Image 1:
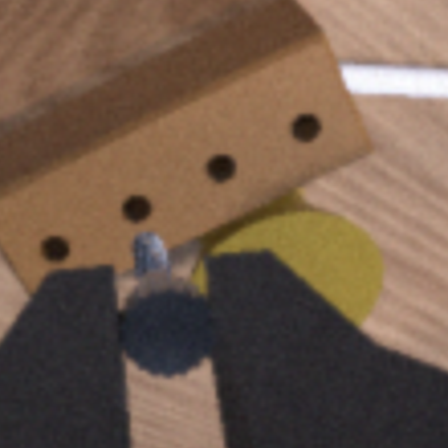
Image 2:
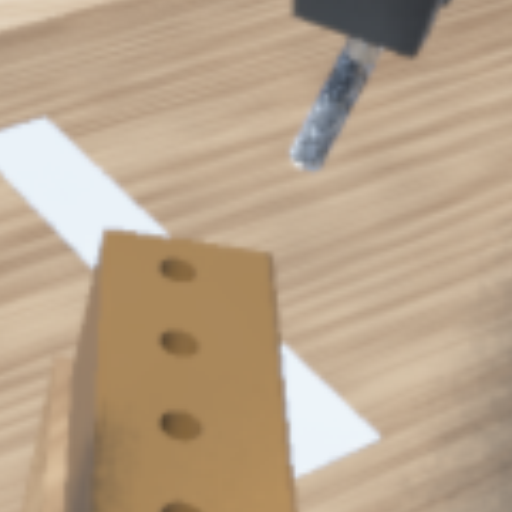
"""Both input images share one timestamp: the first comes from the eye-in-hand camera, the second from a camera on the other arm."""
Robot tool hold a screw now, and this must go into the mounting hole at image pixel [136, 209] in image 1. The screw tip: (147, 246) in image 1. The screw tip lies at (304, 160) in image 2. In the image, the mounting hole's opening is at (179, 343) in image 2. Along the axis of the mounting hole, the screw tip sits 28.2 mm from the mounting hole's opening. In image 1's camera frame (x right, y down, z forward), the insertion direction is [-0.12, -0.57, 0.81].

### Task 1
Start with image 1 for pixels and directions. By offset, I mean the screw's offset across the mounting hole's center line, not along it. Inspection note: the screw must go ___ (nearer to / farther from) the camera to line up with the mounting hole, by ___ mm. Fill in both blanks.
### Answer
Farther from, 8.8 mm

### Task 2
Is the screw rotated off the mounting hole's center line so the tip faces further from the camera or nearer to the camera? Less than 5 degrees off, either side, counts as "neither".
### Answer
further

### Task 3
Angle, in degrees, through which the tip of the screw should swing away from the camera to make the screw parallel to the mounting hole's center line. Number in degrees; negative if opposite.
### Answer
-11
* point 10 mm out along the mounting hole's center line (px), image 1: (143, 239)
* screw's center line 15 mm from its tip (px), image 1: (157, 286)
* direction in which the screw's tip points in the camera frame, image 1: [-0.09, -0.40, 0.91]
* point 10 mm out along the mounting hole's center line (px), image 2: (196, 271)
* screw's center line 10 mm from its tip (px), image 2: (341, 89)
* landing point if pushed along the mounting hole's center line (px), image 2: (251, 369)
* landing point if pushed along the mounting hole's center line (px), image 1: (127, 156)
